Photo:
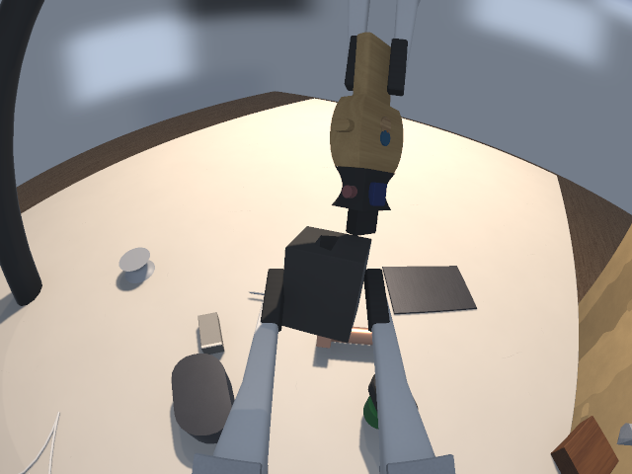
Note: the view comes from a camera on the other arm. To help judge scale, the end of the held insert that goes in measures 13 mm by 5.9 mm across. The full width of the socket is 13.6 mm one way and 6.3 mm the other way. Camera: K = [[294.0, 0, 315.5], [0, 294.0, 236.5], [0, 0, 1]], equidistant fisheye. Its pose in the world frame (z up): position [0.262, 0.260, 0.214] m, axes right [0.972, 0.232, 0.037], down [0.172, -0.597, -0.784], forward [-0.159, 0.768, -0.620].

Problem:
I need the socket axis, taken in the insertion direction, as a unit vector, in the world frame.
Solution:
[0.00, -0.29, -0.96]
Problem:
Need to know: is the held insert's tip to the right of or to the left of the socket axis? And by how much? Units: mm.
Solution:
10.9 mm right
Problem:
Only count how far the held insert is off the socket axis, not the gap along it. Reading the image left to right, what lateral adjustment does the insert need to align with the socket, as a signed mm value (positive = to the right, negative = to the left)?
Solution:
-10.9 mm
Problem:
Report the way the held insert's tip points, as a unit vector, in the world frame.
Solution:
[0.05, -0.44, -0.90]
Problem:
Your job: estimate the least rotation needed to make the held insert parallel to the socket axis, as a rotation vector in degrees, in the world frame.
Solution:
[10, 3, -1]
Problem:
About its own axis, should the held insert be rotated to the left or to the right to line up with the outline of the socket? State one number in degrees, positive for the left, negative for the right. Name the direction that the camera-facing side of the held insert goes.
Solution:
-29
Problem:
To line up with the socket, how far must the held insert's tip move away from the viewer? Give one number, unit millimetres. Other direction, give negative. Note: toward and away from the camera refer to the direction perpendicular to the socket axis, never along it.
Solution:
-8.5
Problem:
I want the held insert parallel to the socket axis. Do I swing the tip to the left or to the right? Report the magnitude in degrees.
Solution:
2° left
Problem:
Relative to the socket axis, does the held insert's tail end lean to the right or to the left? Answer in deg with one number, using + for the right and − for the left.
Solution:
-2
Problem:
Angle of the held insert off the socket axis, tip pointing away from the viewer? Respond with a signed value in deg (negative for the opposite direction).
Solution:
-10
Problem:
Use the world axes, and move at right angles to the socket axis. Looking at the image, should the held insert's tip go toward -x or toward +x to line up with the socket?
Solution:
-x
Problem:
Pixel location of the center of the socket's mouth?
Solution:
(326, 241)
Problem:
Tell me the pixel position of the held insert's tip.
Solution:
(359, 233)
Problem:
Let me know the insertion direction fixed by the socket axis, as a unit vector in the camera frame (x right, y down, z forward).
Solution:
[-0.10, 0.92, 0.37]
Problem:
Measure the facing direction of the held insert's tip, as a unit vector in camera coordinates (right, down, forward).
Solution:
[-0.09, 0.97, 0.21]
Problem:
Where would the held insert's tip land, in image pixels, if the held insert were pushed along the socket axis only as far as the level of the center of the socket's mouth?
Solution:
(358, 237)
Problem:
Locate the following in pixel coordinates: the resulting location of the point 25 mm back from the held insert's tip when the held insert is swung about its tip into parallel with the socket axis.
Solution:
(369, 164)
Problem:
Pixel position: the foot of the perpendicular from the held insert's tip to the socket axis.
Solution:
(327, 237)
